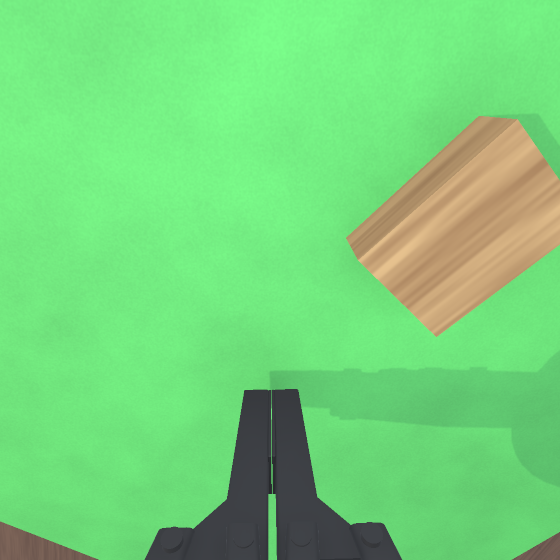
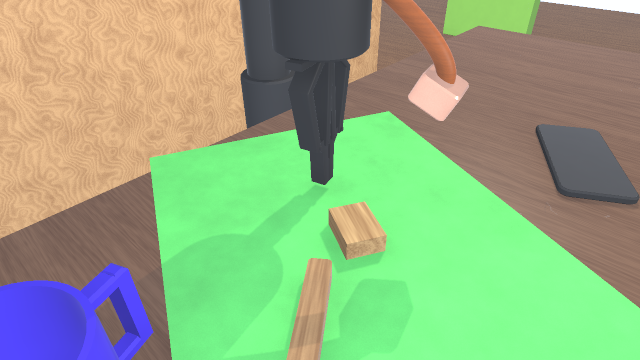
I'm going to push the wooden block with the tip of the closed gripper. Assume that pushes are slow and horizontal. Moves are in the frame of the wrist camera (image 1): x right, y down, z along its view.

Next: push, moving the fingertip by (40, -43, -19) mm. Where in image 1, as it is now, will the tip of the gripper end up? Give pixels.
(408, 279)

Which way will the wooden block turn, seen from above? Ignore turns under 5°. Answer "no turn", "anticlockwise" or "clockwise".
no turn
